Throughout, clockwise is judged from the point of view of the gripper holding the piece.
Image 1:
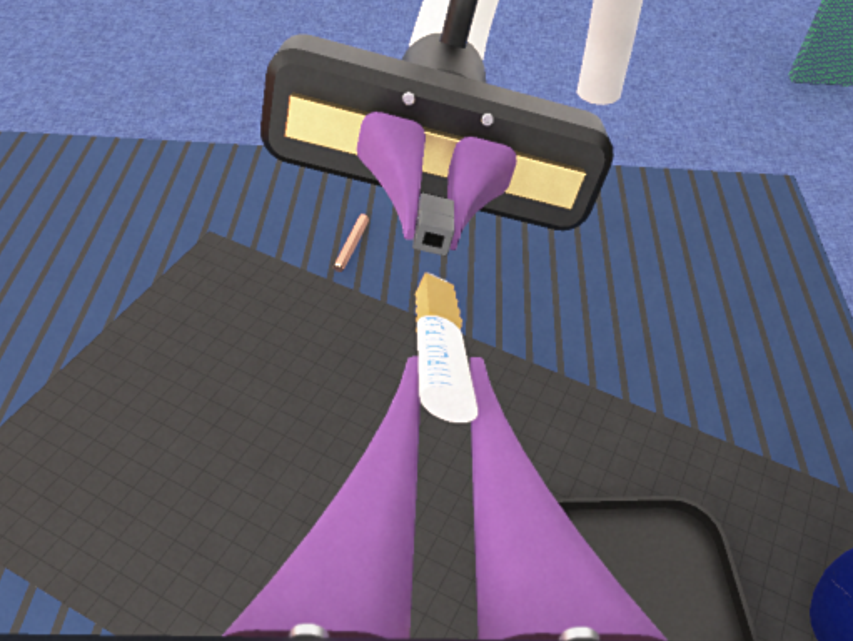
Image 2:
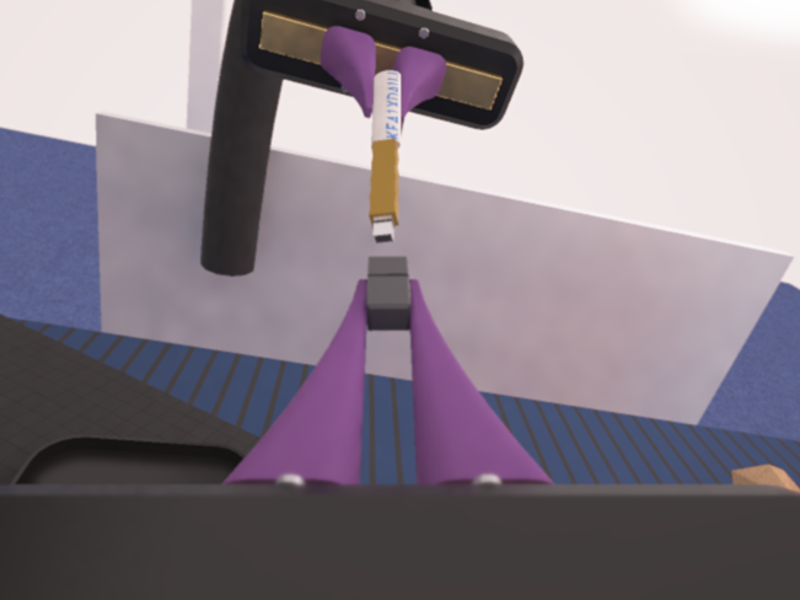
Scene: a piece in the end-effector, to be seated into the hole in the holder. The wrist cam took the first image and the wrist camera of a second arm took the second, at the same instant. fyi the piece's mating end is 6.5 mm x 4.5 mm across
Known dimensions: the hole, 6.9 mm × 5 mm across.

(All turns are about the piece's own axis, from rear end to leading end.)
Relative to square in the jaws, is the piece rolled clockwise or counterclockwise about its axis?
Clockwise
